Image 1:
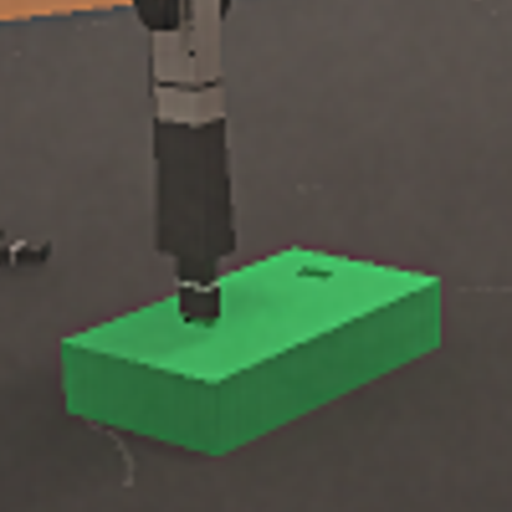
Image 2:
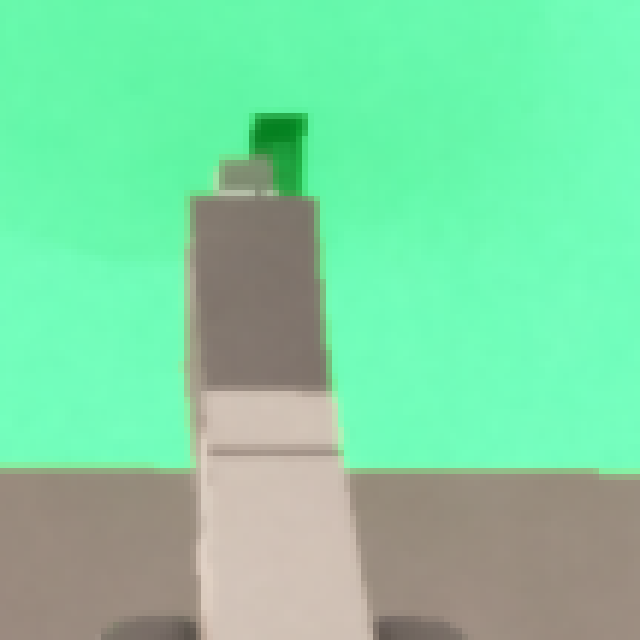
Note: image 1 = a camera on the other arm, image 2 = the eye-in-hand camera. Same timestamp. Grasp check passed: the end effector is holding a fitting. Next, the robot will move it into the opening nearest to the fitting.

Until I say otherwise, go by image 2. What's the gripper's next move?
Shift the fitting 2 mm to the right and 1 mm nearer to the camera. Then slide it straight in.
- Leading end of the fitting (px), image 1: (200, 315)
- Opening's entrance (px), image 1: (200, 321)
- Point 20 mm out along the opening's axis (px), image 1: (192, 168)
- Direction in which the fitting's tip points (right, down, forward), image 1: [0.03, 0.92, 0.40]
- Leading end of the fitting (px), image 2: (242, 203)
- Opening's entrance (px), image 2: (277, 162)
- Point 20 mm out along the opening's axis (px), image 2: (302, 363)
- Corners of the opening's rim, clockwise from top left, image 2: (250, 111), (307, 112), (303, 213), (247, 212)
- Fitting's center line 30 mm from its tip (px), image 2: (272, 544)
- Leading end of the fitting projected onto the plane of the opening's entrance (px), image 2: (241, 190)
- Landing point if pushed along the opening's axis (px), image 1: (200, 326)
